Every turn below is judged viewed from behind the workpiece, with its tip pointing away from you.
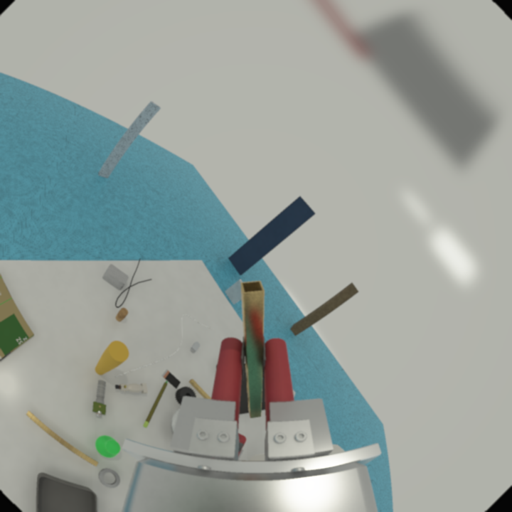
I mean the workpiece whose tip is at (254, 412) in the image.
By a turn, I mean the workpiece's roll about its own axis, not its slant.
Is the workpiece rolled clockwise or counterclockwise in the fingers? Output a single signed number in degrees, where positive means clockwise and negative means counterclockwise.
-10
